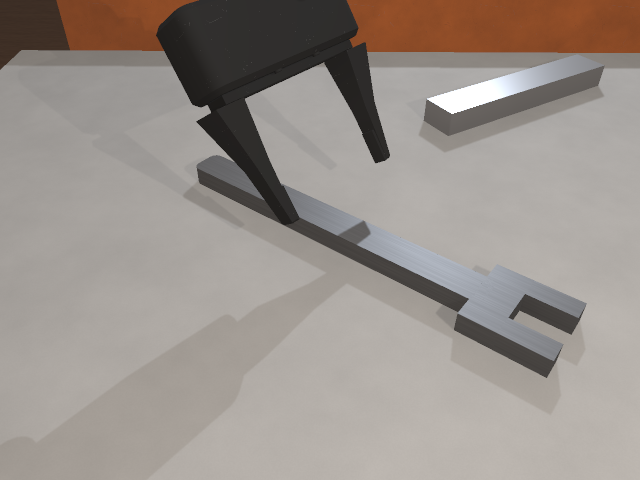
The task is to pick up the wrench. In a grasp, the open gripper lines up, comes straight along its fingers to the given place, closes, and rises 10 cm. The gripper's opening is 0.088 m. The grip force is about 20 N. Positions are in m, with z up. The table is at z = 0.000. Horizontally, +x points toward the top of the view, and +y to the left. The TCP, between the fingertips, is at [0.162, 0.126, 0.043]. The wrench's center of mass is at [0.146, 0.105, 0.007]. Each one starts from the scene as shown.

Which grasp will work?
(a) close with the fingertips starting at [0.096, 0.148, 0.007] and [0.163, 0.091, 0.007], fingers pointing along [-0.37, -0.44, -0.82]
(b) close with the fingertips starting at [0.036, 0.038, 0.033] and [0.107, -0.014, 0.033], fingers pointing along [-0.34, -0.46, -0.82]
(a)

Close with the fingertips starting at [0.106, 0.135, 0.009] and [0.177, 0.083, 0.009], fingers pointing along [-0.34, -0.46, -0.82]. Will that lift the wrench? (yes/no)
yes

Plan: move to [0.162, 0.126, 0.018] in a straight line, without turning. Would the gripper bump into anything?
No.
